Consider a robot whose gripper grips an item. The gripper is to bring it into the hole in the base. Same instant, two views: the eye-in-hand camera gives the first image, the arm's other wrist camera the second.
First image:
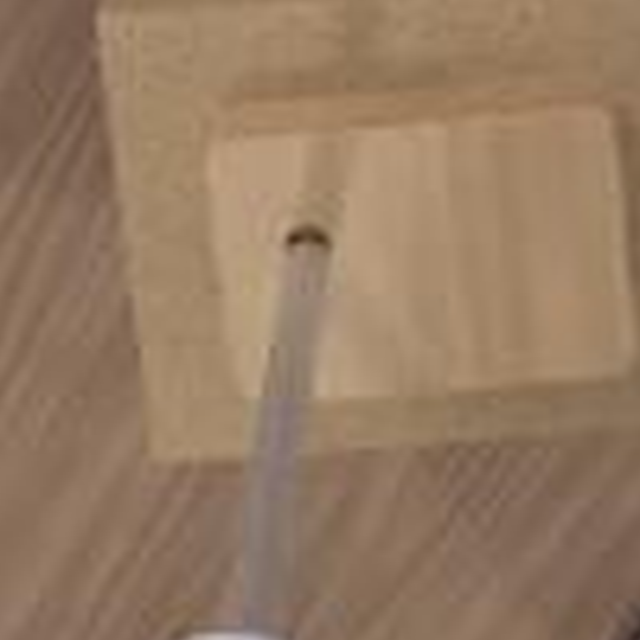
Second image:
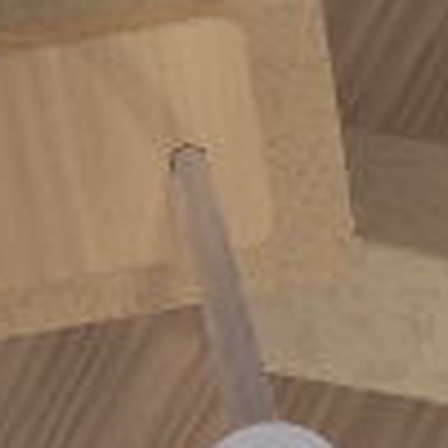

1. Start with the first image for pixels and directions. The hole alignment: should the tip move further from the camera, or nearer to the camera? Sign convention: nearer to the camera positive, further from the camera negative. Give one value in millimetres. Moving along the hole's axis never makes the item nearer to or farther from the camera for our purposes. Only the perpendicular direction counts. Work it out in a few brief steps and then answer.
The first image: tip at (308,260), hole at (308,247)
The second image: tip at (188,162), hole at (188,163)
Let g be the gap along the axis, d the offset away from the first image's camera, and s the offset to the right in the first image
s ≈ 0.2 mm
In the first image it looks 1.1 mm out along the axis: 0.37 g + 0.93 d = 1.1
In the second image it looks 0.0 mm out along the axis: 0.31 g - 0.9 d - 0.31 s = 0.0
Solving: g = 1.7 mm, d = 0.5 mm
Final answer: 0.5
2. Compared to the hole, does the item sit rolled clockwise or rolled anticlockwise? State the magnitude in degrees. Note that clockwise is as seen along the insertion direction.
Unclear from this view: probably between 18 degrees clockwise and 11 degrees anticlockwise. A closer look or another angle would help.
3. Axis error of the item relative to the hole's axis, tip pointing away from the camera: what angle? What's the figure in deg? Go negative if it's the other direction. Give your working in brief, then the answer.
If it were straight, the item would be seen about 22° from end-on
It's seen about 22° from end-on
Its tail end leans 22 - 22 = 0°
Final answer: 0
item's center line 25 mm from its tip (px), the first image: (291,369)
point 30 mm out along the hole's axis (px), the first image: (287,378)
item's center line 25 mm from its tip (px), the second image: (207,238)
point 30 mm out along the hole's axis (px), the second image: (212,255)
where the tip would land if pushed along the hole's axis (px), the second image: (187,158)
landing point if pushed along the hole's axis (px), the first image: (309,253)
